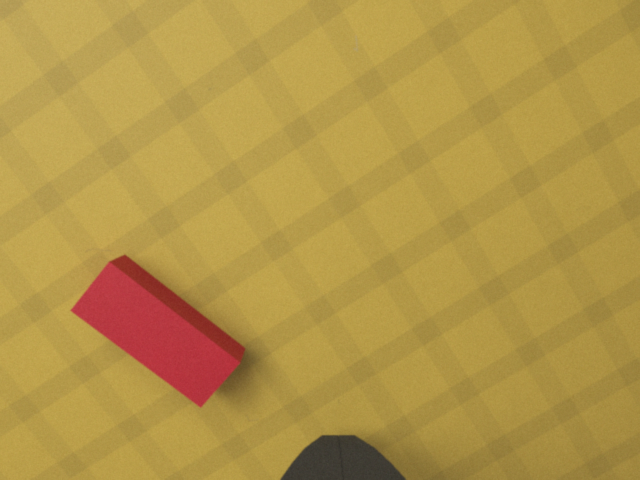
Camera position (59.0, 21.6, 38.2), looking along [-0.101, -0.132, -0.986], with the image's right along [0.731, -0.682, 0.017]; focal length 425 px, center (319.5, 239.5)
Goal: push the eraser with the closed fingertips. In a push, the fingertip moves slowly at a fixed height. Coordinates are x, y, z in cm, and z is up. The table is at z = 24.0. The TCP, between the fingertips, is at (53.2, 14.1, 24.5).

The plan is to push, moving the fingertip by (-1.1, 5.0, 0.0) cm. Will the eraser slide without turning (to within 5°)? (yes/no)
yes
